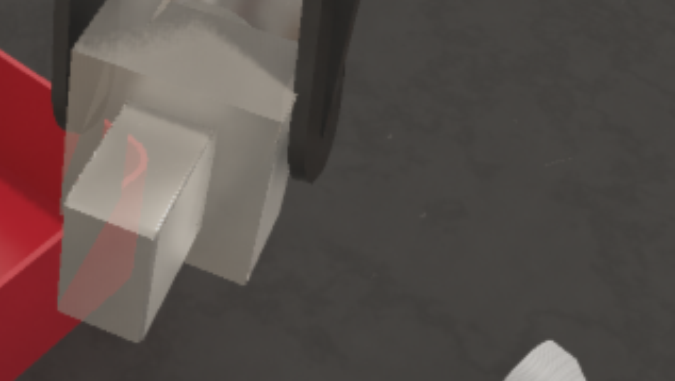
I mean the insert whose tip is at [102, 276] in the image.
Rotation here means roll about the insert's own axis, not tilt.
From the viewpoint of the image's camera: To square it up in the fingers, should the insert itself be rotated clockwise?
no
